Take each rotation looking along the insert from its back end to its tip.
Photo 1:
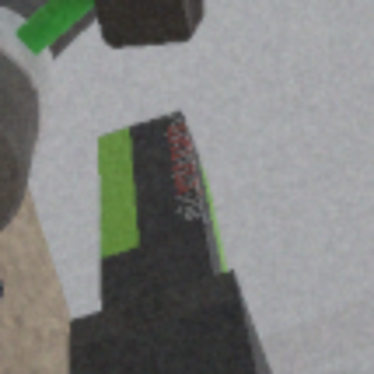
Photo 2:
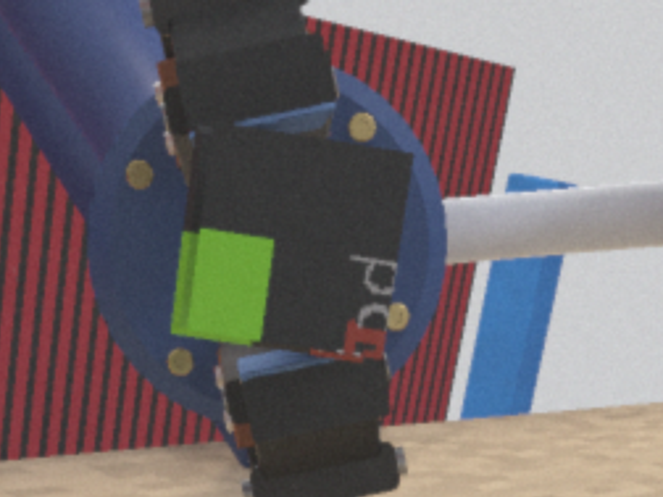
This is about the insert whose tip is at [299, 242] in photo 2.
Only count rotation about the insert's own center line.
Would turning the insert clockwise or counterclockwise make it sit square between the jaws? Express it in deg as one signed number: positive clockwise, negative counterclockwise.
19.8
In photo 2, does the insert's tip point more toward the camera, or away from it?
Toward
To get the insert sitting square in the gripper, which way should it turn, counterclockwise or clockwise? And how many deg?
19.8° clockwise
